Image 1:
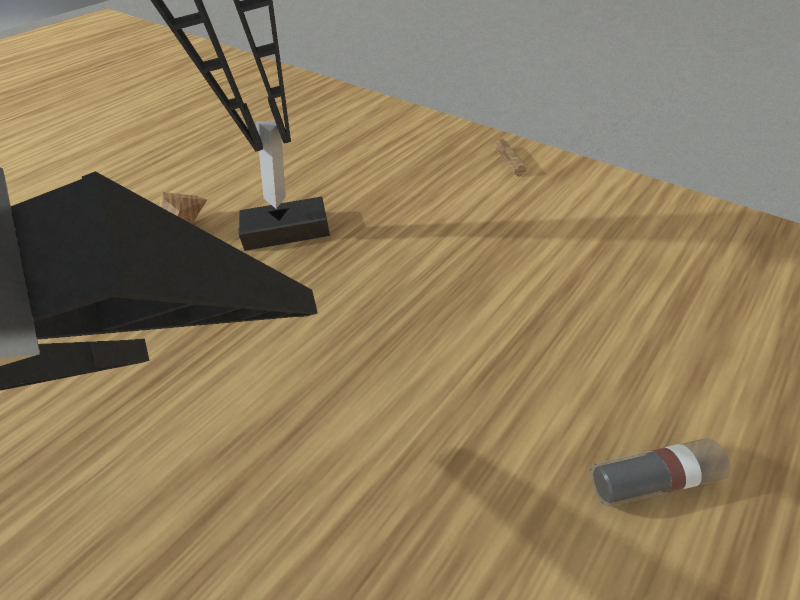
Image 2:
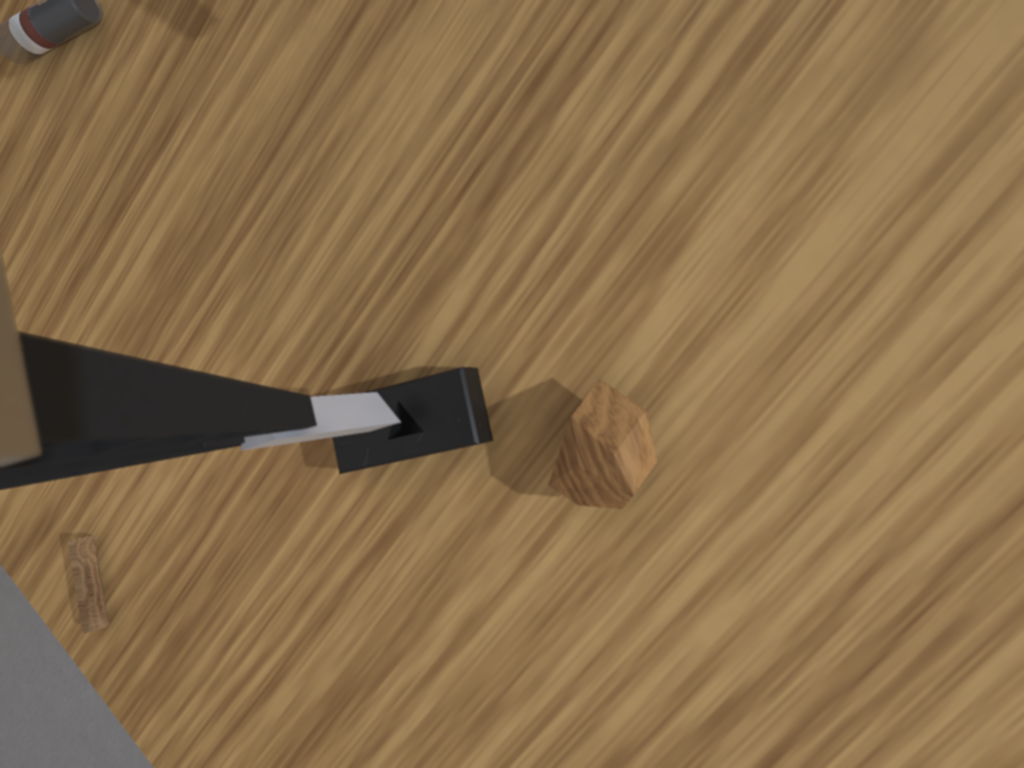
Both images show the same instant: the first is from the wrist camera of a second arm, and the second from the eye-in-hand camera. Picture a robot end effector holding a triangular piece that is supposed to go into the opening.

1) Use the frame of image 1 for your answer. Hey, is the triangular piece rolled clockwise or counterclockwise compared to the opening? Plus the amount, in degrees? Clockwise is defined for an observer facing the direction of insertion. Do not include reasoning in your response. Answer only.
2° counterclockwise
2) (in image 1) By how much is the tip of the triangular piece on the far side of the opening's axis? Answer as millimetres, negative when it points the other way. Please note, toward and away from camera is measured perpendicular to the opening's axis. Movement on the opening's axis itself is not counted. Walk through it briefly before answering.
Image 1: leading end at x=275, y=201, opening at x=278, y=213
Image 2: leading end at x=382, y=415, opening at x=403, y=424
Let g be the gap along the axis, d the offset away from image 1's camera, and s the offset to the right in image 1
s ≈ 0.0 mm
In image 1 it looks 7.2 mm out along the axis: 0.83 g + 0.56 d = 7.2
In image 2 it looks -3.5 mm across the axis (down is positive): 0.98 d + 0.2 s = -3.5
Solving: g = 11.1 mm, d = -3.6 mm
Answer: -3.6
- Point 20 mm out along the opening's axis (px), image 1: x=270, y=185
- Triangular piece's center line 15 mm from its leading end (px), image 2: x=348, y=419
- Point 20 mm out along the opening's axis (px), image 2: x=370, y=428
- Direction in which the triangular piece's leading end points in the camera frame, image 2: [0.47, -0.03, 0.88]
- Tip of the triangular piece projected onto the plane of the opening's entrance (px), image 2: x=399, y=413
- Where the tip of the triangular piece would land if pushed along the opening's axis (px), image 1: x=279, y=216
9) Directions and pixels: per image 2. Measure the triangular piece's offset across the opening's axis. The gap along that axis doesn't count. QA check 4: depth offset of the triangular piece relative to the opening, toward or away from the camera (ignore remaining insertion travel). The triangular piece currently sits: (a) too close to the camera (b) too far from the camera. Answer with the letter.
b
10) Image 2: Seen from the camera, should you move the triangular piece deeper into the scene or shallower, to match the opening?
Shallower
